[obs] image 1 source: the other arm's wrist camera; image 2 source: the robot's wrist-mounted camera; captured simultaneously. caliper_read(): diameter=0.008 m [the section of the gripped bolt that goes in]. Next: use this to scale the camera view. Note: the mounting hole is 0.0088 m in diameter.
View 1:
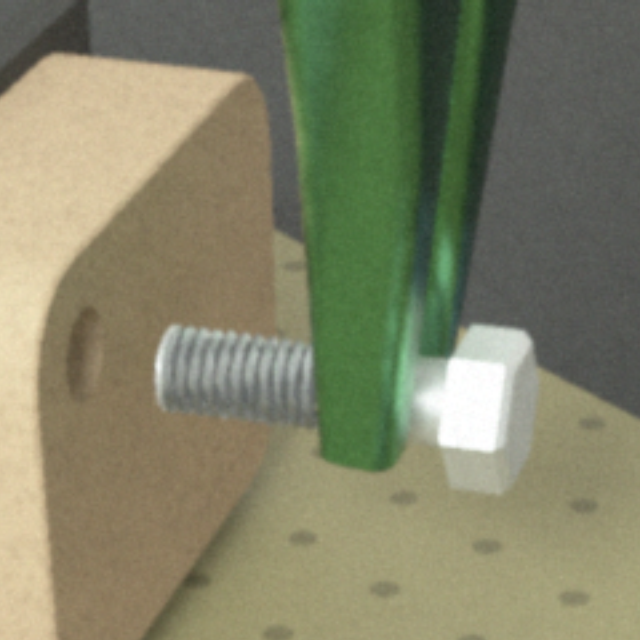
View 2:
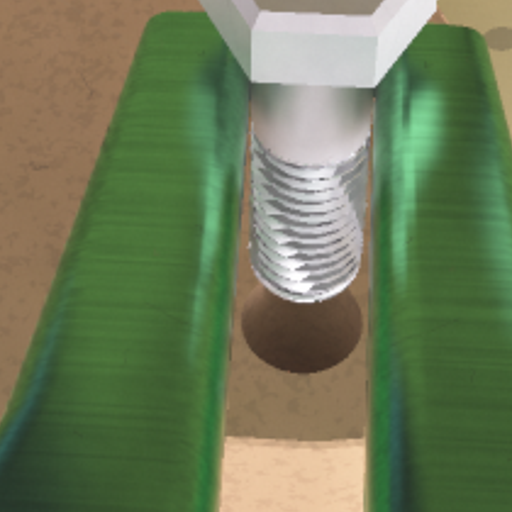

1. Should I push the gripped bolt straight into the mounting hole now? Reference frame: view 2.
Yes. It's lined up and straight, so push it straight in.
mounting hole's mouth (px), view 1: [84, 355]
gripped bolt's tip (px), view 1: [169, 367]
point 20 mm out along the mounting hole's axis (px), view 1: [297, 383]
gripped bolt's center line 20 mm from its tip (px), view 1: [384, 396]
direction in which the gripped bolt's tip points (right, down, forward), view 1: [-0.97, -0.15, 0.19]
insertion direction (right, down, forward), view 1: [-0.97, -0.15, 0.19]
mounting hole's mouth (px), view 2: [301, 321]
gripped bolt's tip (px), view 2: [304, 257]
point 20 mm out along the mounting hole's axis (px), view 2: [310, 155]
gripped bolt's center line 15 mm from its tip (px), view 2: [310, 126]
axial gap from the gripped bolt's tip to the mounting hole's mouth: 8.0 mm
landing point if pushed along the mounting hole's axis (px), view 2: [301, 319]
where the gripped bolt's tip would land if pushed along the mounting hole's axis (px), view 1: [85, 356]
